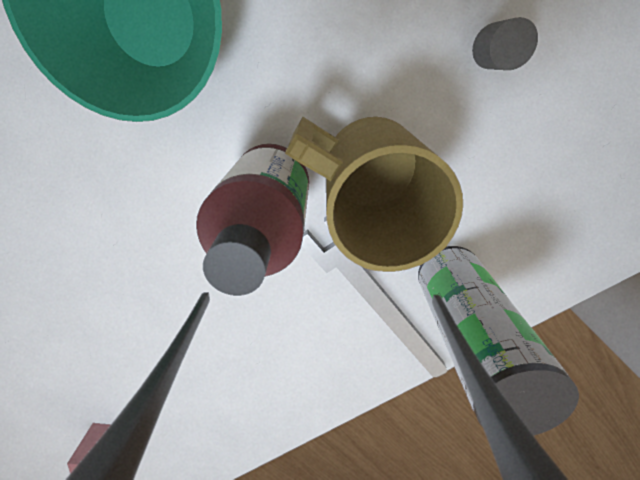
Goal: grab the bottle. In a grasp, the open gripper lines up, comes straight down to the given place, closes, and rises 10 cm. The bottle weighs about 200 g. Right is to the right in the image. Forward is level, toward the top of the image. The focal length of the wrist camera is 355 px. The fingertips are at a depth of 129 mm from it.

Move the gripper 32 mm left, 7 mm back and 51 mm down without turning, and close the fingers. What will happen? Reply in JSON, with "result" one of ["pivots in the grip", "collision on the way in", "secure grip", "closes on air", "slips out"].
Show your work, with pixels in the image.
Open fingertips: (176, 246) and (338, 248)
Their height above the table: 108 mm
Way in: clear.
The fingers overlap it by 21 mm from their tips.
Width at the pads: 29 mm
Once gripped, the pads press on it head-on.
Weight: about 200 g
Center of mass: (260, 207), 1 mm horizontally from the middle of where it's gripped
The pads can hold that.
Answer: {"result": "secure grip"}

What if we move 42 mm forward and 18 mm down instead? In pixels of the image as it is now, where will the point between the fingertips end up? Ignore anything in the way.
(321, 170)

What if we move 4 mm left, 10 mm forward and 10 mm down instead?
(309, 260)

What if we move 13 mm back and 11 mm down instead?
(321, 308)
